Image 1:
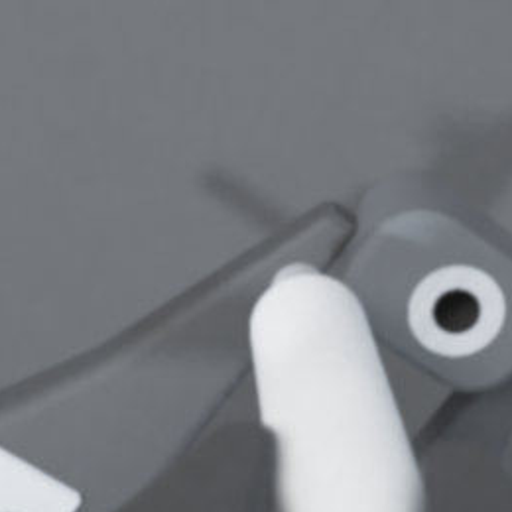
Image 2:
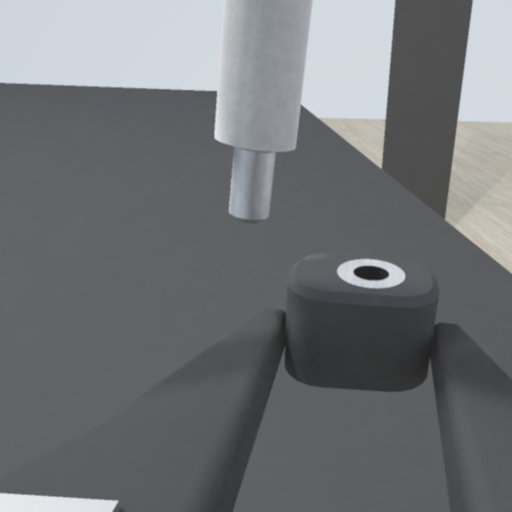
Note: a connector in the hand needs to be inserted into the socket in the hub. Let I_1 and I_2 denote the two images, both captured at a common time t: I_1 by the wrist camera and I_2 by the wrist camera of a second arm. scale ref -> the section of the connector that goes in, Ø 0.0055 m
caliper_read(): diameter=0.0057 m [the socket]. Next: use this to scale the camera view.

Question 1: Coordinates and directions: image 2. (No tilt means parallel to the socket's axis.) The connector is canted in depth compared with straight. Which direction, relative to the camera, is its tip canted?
Toward the camera
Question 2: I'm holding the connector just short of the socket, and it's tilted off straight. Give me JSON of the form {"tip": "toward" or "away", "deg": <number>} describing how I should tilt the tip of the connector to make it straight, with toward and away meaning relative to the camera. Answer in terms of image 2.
{"tip": "away", "deg": 2}
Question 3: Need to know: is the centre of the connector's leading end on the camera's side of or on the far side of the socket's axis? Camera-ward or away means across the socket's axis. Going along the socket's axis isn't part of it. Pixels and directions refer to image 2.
Camera's side
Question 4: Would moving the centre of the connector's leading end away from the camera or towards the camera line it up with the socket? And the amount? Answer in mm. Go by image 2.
Away, 3.4 mm
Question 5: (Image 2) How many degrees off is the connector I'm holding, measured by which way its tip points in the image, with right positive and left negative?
-5°
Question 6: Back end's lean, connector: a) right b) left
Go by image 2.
a
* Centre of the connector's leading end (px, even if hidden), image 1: (298, 286)
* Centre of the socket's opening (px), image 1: (456, 311)
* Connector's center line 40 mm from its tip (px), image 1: (344, 480)
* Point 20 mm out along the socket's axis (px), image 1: (479, 387)
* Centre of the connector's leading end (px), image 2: (248, 218)
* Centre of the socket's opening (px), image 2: (371, 273)
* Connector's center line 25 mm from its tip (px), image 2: (265, 32)
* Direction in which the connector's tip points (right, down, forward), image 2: [-0.17, 0.92, 0.34]
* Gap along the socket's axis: 9.1 mm
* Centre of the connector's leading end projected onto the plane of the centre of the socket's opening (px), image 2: (248, 277)
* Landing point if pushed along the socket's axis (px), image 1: (298, 256)
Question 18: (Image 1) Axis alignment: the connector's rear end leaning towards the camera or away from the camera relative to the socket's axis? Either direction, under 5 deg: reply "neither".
neither
